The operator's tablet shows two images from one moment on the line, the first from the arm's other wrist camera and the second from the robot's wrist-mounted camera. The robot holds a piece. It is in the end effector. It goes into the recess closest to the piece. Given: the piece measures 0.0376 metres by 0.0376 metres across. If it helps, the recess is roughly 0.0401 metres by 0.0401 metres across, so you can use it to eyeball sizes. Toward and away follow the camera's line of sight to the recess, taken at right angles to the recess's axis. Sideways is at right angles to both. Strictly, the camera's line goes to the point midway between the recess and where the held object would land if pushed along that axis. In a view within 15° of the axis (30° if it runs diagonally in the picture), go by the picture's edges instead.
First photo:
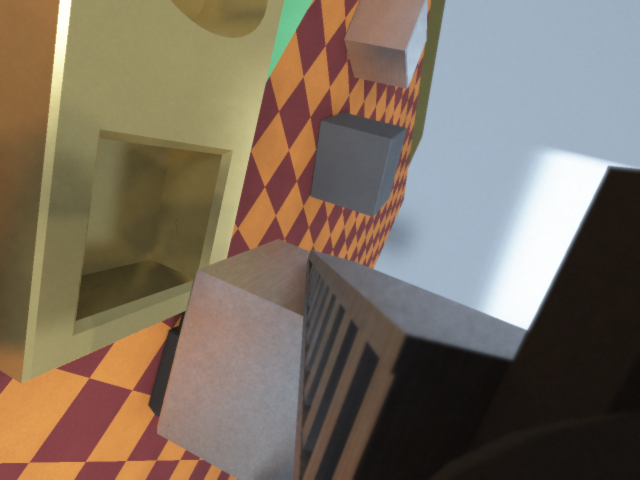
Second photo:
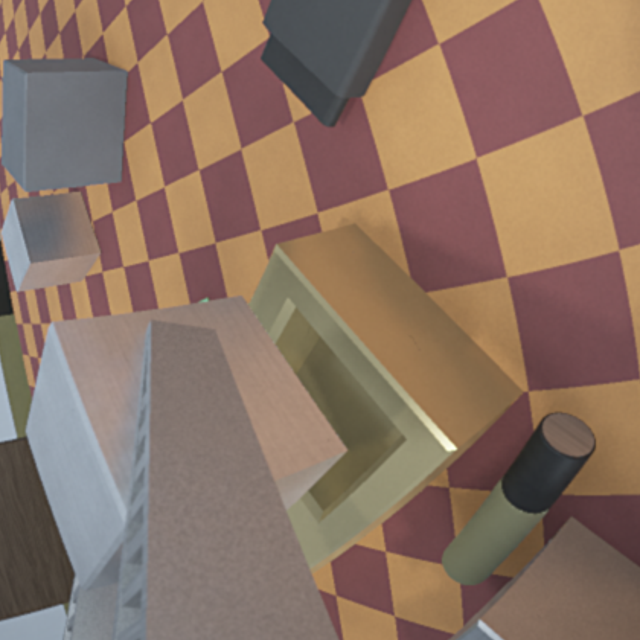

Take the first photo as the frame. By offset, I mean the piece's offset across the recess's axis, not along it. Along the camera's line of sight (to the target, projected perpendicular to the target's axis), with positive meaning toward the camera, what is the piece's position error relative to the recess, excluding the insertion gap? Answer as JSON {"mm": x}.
{"mm": -6.0}
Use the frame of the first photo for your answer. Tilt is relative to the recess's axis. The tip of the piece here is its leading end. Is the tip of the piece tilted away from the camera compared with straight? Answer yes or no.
no
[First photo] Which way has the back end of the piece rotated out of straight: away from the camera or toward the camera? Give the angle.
Away from the camera, 5°
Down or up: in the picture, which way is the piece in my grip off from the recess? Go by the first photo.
down
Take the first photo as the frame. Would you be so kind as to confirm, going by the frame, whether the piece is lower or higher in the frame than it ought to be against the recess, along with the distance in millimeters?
Lower, 15.0 mm
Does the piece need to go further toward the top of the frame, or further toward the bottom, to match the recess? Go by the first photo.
Further toward the top
